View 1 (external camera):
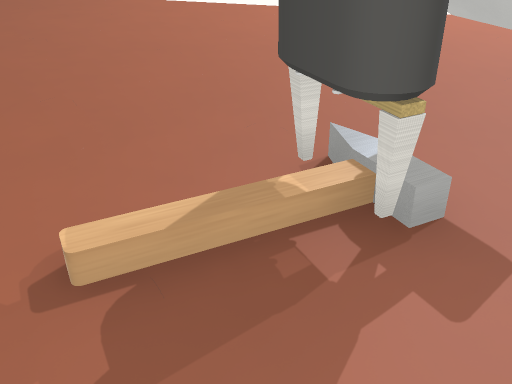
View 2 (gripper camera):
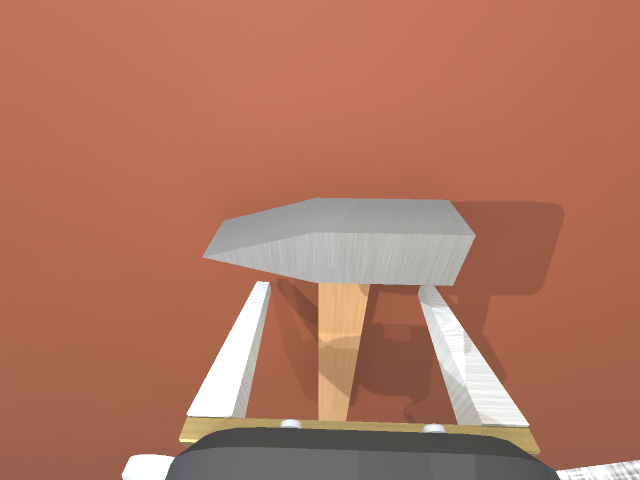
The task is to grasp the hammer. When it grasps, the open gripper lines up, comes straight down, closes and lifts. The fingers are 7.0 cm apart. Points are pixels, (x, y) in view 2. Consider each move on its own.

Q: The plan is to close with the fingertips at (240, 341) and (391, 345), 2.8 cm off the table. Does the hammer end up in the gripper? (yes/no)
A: no

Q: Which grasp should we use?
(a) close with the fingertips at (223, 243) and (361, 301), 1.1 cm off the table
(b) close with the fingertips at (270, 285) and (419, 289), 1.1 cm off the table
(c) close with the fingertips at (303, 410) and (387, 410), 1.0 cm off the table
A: (b)

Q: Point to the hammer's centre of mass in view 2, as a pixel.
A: (351, 258)

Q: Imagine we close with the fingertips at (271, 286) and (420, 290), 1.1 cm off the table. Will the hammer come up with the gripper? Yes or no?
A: Yes

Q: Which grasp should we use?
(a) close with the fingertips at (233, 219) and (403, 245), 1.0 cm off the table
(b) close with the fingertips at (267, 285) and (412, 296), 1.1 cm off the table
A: (b)

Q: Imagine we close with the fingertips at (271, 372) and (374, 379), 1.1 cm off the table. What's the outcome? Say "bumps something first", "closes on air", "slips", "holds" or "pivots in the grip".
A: pivots in the grip

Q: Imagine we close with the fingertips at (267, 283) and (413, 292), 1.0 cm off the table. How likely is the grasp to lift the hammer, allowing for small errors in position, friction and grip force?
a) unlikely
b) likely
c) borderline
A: b
